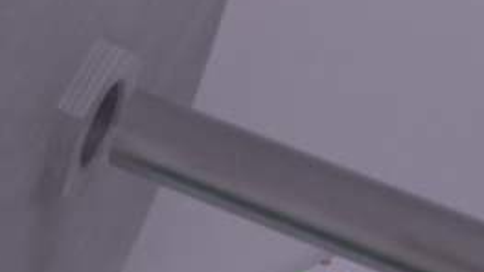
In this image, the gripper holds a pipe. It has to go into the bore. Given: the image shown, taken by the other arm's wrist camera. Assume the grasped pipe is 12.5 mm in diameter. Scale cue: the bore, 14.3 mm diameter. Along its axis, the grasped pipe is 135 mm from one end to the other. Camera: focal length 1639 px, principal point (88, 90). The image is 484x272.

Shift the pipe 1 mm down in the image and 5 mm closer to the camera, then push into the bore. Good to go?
No. That move goes the wrong way. Shift the pipe 1 mm down in the image and 5 mm farther from the camera. Then slide it straight in.

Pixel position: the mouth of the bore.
(103, 126)

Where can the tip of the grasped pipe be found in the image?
(125, 126)

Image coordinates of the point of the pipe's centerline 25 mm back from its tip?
(282, 188)

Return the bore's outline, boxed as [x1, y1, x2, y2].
[82, 83, 123, 169]

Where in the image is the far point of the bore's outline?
(112, 130)

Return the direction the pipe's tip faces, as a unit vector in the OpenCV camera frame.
[-0.91, -0.35, 0.23]

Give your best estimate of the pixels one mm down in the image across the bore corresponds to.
6.5

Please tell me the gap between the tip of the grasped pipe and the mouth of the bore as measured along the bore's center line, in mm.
4

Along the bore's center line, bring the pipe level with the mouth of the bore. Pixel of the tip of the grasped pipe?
(99, 115)

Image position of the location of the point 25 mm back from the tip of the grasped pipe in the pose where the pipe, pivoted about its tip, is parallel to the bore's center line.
(280, 192)

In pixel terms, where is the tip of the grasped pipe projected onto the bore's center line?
(129, 137)
